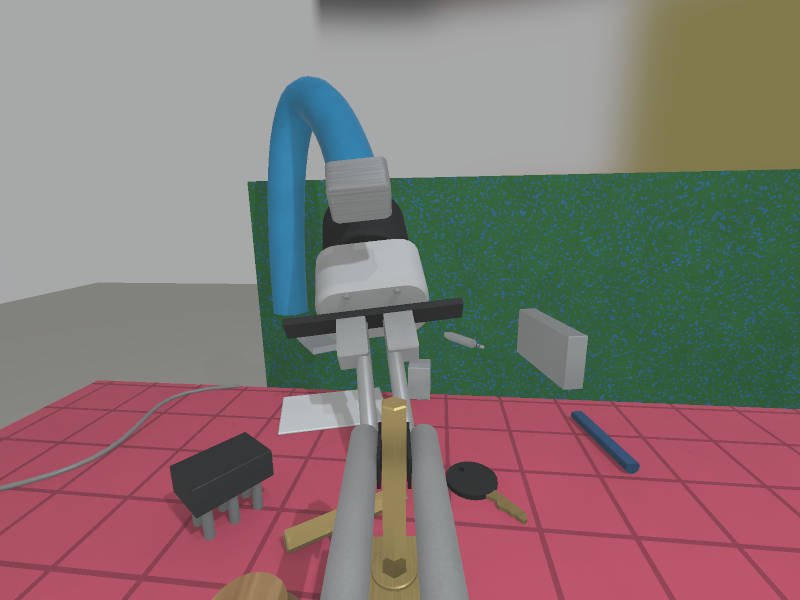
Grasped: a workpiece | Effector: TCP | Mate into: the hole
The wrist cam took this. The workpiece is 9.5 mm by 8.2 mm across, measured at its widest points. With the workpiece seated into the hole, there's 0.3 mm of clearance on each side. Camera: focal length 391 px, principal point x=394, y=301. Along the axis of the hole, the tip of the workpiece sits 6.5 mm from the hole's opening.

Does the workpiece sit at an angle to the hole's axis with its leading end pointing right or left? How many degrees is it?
0.6° left
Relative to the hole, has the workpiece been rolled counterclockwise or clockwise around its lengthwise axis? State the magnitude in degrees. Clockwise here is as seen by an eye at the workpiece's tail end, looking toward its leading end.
0.0°
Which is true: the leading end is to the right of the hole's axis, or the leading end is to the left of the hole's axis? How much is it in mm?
0.1 mm right
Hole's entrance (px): x=394, y=566
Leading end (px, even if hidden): x=394, y=551
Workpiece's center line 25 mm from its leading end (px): x=394, y=492
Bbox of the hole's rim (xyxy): [382, 554, 406, 577]
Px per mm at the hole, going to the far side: 2.4
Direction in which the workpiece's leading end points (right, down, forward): [0.00, 0.97, 0.23]
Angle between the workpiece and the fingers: 90.0°
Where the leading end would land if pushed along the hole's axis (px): x=394, y=565
